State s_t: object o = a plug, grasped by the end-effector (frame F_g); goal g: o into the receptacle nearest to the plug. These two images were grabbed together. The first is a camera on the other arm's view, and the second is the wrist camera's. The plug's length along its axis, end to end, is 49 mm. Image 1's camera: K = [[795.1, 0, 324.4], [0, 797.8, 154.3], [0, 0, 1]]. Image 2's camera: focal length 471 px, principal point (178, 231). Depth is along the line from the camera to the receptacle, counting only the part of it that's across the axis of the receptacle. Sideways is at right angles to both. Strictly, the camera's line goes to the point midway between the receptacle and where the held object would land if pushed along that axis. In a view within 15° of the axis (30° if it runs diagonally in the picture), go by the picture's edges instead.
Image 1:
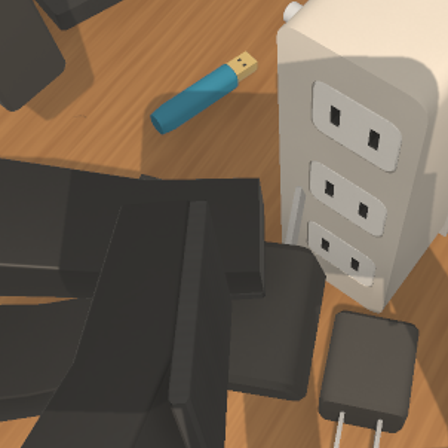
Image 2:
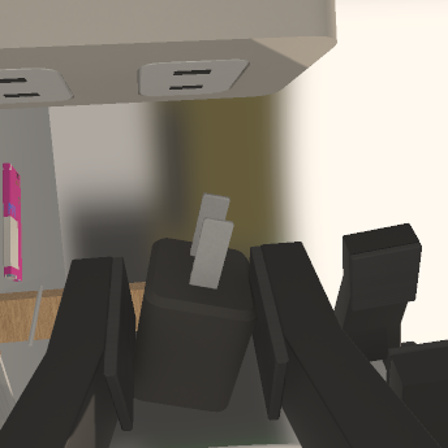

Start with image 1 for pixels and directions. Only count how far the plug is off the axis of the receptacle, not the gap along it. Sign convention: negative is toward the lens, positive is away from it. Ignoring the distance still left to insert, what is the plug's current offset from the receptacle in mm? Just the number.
-2.5
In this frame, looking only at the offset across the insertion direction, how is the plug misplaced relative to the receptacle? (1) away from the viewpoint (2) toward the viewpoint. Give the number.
2
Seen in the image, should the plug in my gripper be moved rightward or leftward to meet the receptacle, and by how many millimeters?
Rightward, 5.1 mm
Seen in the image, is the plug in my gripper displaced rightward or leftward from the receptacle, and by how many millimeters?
Leftward, 5.1 mm
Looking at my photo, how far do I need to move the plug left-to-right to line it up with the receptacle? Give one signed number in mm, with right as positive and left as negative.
+5.1 mm
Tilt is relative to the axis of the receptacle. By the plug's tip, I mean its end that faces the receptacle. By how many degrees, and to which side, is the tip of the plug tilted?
29° to the left
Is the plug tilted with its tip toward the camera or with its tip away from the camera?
It's tilted 3° with its tip toward the camera.
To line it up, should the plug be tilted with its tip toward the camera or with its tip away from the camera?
Tilt it 3° with its tip away from the camera.
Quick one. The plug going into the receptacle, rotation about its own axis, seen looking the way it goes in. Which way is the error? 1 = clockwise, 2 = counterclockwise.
2
